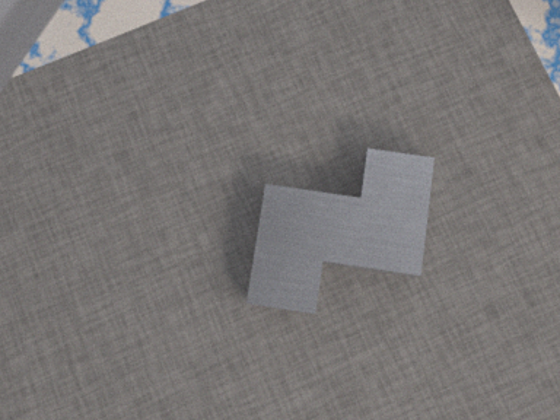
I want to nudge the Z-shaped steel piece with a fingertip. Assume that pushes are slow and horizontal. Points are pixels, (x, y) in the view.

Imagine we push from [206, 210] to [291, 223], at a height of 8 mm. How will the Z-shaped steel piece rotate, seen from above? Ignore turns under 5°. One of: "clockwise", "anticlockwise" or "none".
none
